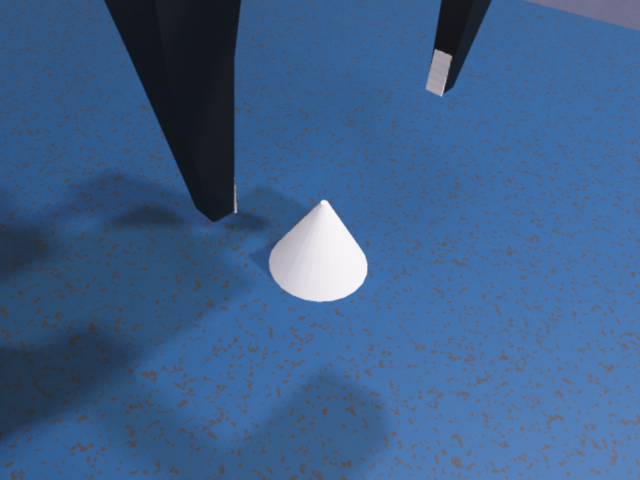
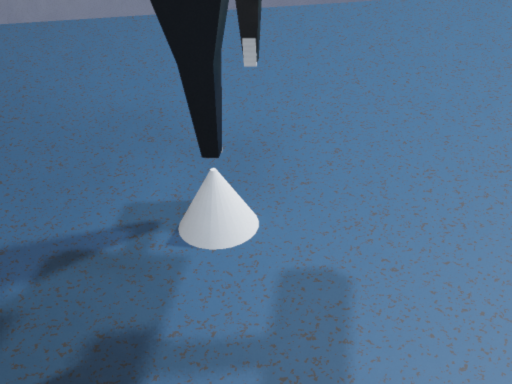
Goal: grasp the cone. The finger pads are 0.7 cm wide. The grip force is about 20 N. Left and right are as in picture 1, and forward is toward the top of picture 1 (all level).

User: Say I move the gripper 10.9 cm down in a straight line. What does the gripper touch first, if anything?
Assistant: The table
